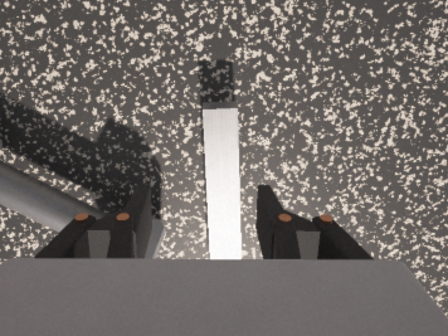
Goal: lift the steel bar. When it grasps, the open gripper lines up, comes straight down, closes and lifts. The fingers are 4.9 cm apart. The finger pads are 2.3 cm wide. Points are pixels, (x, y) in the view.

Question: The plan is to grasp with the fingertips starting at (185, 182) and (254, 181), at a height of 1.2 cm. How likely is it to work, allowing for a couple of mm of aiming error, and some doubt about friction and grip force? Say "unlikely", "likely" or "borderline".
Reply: likely
